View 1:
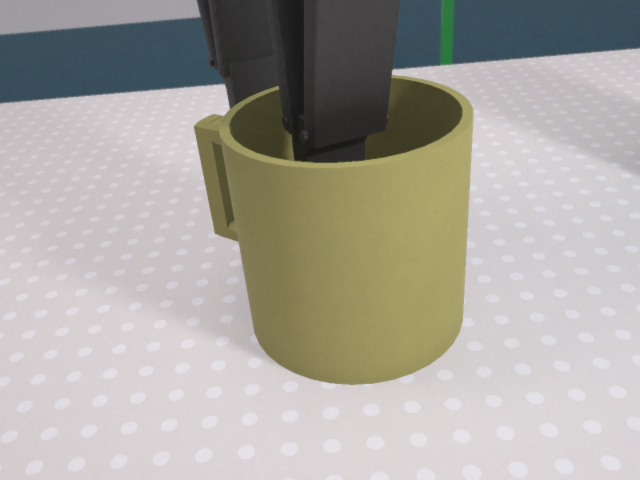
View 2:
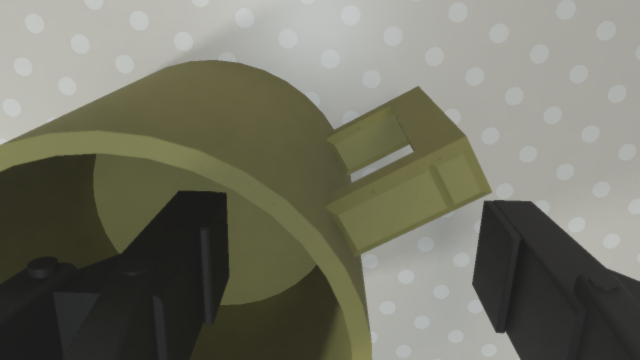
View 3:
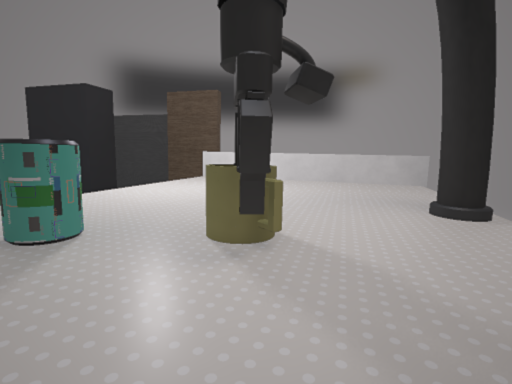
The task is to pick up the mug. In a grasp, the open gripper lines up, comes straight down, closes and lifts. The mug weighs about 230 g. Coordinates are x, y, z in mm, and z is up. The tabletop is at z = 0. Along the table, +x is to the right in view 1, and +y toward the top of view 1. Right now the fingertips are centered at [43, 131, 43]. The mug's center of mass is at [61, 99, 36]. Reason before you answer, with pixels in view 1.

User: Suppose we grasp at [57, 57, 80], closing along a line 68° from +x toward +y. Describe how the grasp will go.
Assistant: Open fingertips: [277, 231] and [355, 138]
Their height above the table: 80 mm
Way in: clear.
The fingers overlap it by 5 mm from their tips.
Width at the pads: 7 mm
Once gripped, the pads press on it about 10° from head-on.
Weight: about 230 g
Center of mass: [339, 233], 44 mm horizontally from the middle of where it's gripped
The pads can hold that.
Answer: It's held firmly, and lifts cleanly.
